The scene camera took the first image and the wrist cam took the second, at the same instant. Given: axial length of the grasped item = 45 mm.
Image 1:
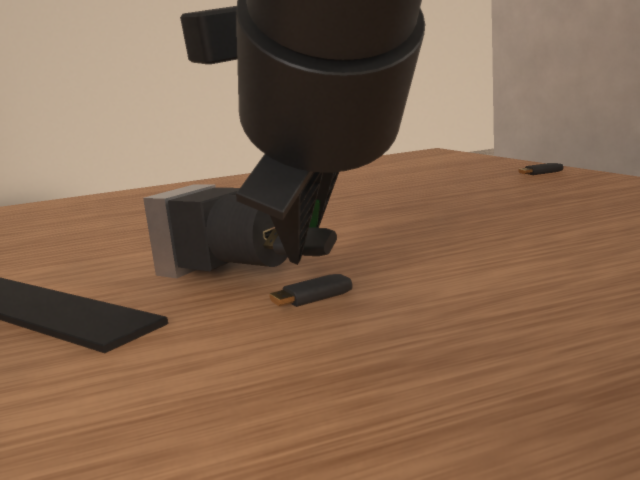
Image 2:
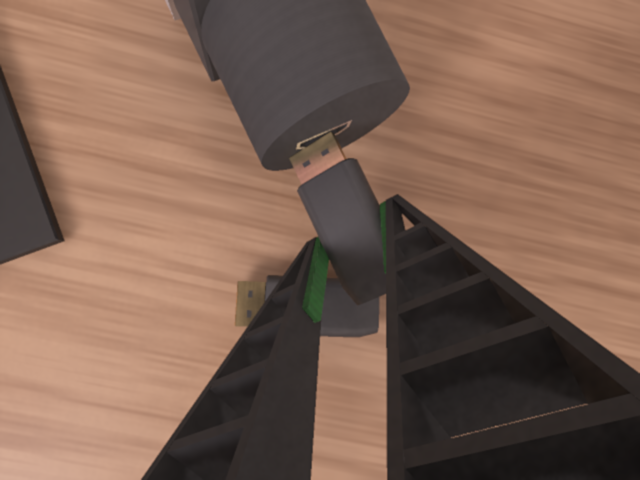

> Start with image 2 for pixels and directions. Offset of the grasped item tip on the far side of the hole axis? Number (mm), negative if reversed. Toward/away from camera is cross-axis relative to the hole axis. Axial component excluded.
2.2
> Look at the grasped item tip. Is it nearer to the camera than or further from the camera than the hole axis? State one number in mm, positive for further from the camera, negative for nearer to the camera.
2.2
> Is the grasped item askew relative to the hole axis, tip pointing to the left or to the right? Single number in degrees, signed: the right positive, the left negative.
1
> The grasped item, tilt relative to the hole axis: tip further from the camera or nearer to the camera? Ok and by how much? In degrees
Further, 2°
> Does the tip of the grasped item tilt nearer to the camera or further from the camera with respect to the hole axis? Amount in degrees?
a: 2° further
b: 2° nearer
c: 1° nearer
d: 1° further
a
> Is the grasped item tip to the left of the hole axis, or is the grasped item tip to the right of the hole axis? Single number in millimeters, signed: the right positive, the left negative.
-3.8
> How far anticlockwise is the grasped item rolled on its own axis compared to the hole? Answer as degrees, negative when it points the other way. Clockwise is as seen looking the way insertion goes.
31
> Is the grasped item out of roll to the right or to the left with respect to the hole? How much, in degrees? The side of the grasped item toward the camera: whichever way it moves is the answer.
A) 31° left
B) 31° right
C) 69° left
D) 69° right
A
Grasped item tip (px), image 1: (269, 239)
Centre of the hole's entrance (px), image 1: (271, 233)
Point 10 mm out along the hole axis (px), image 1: (284, 234)
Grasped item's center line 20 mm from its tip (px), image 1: (295, 240)
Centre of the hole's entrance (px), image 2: (323, 136)
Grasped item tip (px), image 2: (312, 145)
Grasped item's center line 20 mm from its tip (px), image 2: (342, 209)
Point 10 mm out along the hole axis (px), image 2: (339, 168)
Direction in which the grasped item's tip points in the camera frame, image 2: [-0.42, -0.90, 0.10]
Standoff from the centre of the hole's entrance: 0.2 mm
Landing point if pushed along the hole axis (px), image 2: (311, 144)
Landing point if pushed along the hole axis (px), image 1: (269, 239)
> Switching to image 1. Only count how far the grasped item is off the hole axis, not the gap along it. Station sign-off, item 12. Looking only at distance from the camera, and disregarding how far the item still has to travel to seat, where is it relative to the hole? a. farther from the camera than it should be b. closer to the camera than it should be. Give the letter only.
b
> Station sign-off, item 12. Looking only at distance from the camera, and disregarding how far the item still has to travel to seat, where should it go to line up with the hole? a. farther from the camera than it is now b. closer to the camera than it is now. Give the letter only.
a
